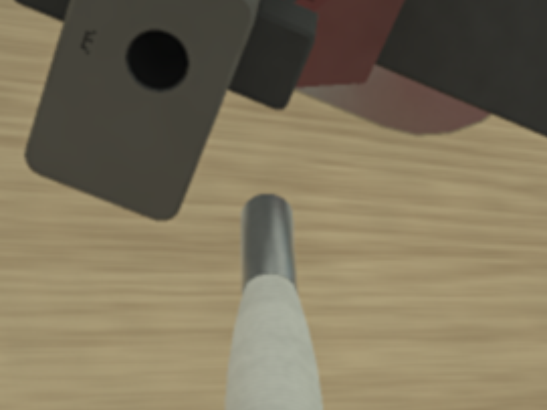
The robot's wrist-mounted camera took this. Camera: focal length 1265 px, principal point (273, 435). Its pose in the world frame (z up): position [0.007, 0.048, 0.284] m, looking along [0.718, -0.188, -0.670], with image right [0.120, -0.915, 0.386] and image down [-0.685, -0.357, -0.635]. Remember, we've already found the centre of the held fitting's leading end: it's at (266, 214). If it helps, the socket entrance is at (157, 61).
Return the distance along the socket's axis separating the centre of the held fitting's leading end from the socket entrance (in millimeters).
6 mm
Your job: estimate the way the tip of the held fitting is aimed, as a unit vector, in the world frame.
[0.99, 0.14, -0.05]
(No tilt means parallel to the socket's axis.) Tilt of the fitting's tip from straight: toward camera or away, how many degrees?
Toward, 6°
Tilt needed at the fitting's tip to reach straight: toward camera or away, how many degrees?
Away, 6°
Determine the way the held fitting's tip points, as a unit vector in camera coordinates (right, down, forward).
[-0.02, -0.70, 0.72]
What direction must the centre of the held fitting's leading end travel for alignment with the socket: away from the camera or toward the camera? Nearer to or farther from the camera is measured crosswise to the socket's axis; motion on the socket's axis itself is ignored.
toward
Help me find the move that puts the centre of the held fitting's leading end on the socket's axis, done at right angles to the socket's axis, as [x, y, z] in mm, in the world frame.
[0.9, 14.3, 6.8]
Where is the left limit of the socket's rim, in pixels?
(128, 52)
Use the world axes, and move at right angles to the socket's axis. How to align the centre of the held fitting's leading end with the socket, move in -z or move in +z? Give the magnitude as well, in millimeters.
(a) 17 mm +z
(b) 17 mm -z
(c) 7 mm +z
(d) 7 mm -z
c
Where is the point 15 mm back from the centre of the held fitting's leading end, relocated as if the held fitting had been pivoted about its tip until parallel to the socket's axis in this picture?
(254, 296)
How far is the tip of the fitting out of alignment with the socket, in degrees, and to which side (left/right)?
7 degrees, left
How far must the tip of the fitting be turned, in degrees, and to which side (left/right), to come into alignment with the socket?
7 degrees, right
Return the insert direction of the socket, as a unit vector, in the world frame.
[0.99, 0.00, -0.14]
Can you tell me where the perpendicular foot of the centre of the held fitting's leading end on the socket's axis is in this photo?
(147, 85)
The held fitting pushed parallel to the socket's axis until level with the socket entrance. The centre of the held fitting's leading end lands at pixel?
(271, 186)
